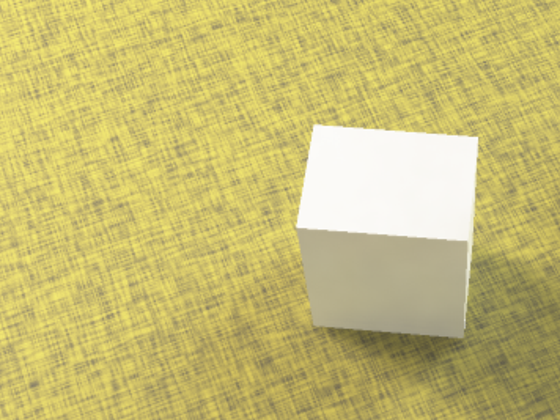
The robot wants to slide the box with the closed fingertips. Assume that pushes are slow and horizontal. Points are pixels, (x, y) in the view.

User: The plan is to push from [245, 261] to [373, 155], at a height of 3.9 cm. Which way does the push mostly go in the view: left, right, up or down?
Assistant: right

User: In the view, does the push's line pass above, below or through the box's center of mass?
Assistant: Above it

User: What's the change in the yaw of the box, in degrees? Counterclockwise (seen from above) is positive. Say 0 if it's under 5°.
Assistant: -33
